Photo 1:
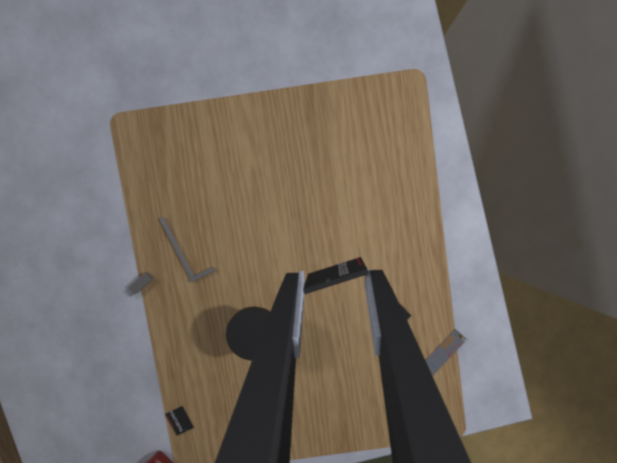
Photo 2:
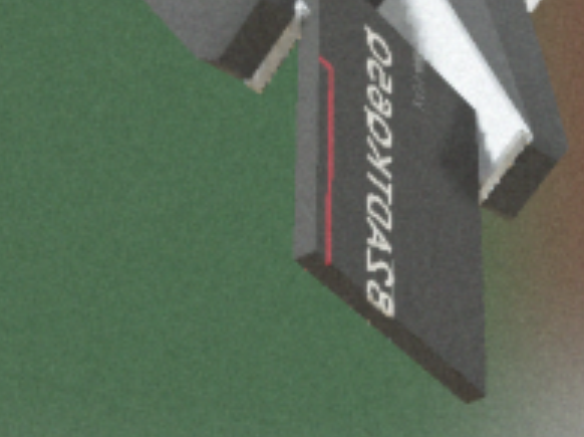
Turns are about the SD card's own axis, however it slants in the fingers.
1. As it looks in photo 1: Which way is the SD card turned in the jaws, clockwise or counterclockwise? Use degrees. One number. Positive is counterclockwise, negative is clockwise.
16

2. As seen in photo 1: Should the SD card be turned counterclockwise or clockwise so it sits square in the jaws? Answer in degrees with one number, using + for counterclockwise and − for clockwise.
-16

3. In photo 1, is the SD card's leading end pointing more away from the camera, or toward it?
away

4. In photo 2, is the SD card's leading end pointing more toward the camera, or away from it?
toward

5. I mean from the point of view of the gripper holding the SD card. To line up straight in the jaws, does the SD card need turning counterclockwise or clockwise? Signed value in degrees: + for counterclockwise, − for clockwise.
-16
